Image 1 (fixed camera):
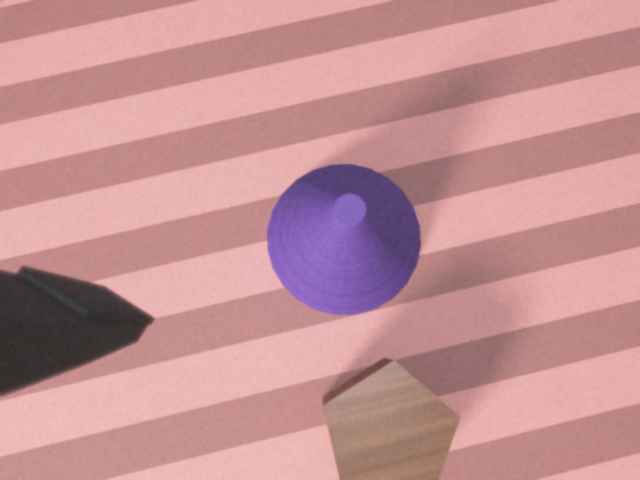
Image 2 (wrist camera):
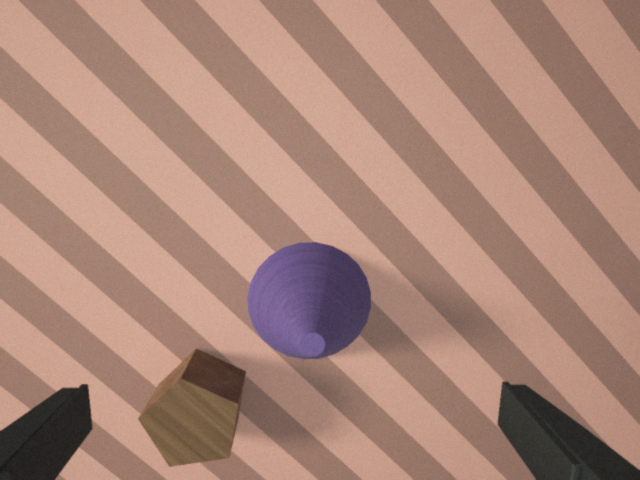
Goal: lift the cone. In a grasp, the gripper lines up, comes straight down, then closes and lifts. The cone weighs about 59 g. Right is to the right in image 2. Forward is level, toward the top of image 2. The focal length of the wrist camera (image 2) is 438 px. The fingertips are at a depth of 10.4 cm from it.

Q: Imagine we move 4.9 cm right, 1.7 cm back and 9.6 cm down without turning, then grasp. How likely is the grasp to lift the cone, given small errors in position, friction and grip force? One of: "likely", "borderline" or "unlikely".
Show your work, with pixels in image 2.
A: Open fingertips: [301, 316] and [507, 316]
Their height above the table: 2.8 cm
Way in: a finger hits the cone at [300, 349].
Answer: unlikely

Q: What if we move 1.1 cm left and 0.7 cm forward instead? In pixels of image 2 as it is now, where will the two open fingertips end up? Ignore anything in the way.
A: [37, 379] and [454, 377]

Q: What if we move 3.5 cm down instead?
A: [143, 341] and [451, 340]

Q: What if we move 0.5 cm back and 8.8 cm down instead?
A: [187, 297] and [410, 298]

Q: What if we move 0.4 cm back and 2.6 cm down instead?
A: [134, 366] and [459, 365]

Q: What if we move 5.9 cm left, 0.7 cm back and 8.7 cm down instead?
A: [45, 305] and [275, 305]

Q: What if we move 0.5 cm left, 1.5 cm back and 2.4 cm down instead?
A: [117, 404] and [444, 402]
